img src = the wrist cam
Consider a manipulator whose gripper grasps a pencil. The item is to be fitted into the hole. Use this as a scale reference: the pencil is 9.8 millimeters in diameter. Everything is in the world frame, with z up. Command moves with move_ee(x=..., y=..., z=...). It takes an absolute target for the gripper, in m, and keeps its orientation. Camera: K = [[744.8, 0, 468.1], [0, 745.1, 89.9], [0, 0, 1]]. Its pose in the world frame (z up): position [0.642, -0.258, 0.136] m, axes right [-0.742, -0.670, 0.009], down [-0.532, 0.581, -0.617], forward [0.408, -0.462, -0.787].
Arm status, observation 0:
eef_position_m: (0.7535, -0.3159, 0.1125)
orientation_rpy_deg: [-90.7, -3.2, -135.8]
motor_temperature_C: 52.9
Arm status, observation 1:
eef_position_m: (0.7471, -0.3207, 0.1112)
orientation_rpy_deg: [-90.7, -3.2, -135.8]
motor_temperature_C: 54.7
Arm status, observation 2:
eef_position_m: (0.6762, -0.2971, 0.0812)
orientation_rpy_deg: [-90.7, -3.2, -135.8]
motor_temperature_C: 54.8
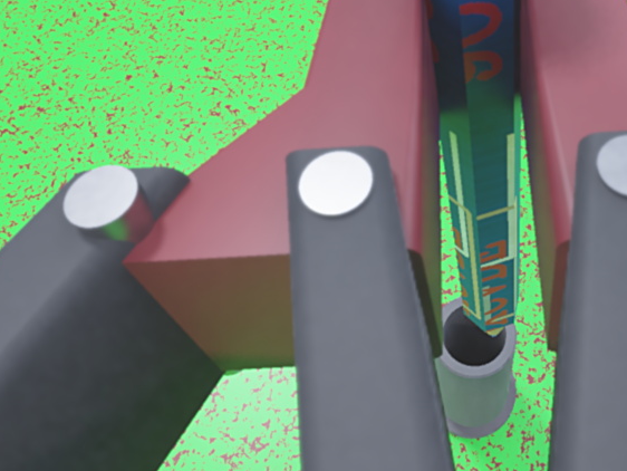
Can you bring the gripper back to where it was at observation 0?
move_ee(x=0.7535, y=-0.3159, z=0.1125)
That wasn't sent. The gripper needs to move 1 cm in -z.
move_ee(x=0.6762, y=-0.2971, z=0.0712)
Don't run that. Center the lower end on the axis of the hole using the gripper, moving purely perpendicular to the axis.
move_ee(x=0.6815, y=-0.2981, z=0.0812)
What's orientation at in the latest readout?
[-90.7, -3.2, -135.8]
